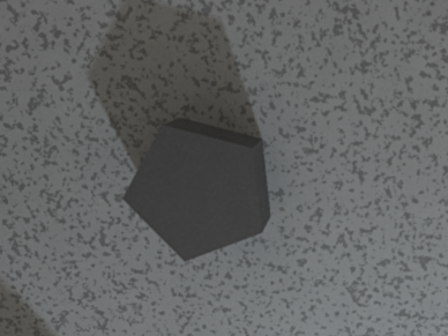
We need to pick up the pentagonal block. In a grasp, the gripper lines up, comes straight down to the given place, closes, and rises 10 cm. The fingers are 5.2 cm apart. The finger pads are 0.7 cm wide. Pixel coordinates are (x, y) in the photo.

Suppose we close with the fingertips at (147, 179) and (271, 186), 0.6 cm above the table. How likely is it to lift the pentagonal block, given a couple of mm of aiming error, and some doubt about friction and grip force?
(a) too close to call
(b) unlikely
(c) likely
a
